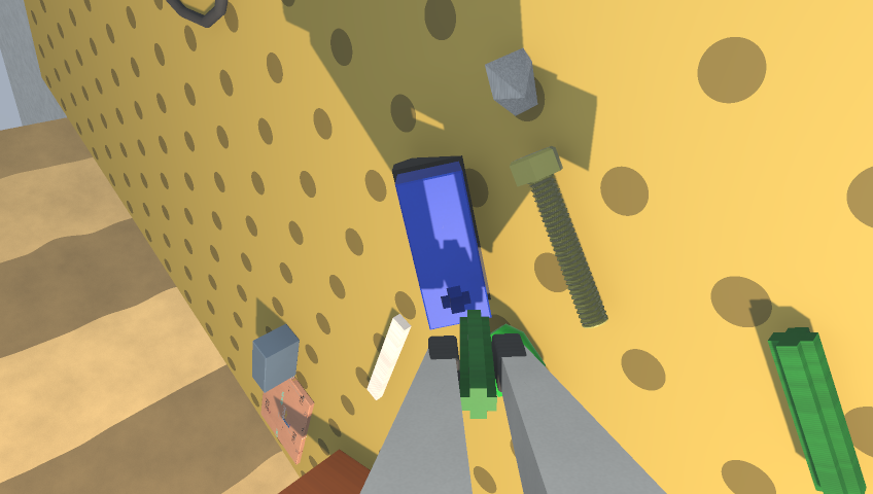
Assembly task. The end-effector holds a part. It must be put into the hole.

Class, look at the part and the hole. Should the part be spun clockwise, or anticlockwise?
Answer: anticlockwise

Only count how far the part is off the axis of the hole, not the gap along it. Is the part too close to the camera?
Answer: No.

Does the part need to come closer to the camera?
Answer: Yes.

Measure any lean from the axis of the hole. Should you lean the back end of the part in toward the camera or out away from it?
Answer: toward

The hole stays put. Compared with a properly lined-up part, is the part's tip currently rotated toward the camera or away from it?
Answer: The tip is rotated 4° toward the camera.

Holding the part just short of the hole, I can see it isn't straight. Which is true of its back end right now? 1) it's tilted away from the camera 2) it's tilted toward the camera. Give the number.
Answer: 1

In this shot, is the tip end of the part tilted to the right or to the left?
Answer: It's tilted to the right.

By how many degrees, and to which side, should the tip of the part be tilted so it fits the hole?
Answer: 4° to the left

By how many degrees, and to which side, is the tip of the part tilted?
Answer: 4° to the right

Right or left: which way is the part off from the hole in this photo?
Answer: It's off to the right.

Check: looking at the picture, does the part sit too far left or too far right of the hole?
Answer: Too far right

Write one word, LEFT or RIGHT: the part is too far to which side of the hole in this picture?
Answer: RIGHT
